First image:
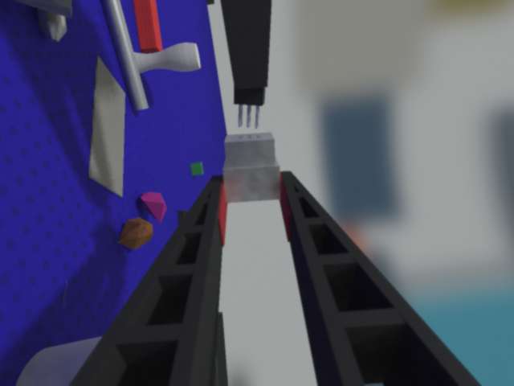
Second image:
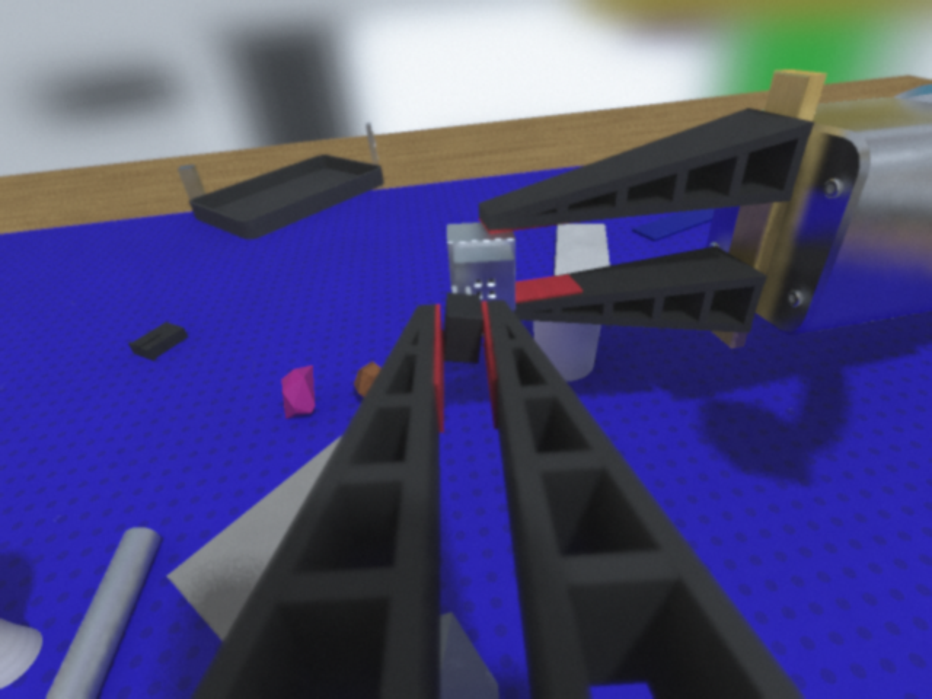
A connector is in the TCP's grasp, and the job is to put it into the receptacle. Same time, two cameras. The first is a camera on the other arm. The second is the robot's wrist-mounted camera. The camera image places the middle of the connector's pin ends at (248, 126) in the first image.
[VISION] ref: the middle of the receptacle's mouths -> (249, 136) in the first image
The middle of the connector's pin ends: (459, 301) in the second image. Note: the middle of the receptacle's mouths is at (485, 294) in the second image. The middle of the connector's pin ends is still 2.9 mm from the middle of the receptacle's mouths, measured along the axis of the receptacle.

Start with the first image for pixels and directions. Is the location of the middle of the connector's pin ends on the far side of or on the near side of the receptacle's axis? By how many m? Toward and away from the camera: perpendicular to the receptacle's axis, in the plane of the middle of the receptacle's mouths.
far side, 0.007 m

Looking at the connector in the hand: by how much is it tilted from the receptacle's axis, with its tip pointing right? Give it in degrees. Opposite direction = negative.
-6

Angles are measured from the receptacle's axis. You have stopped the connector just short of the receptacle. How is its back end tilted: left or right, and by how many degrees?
Right, 6°

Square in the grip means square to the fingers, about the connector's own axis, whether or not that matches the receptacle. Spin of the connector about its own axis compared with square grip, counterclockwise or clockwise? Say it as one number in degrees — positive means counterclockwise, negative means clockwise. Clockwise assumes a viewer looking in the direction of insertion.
-9
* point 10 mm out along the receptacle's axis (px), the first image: (247, 110)
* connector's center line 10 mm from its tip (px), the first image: (249, 101)
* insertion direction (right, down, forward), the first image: [0.05, 0.93, 0.37]
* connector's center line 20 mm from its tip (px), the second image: (463, 334)
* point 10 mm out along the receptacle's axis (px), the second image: (488, 313)
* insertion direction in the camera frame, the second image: [-0.04, -0.55, 0.83]
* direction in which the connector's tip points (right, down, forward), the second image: [-0.05, -0.46, 0.89]
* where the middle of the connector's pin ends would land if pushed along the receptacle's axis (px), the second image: (459, 296)
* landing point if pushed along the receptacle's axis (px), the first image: (248, 133)
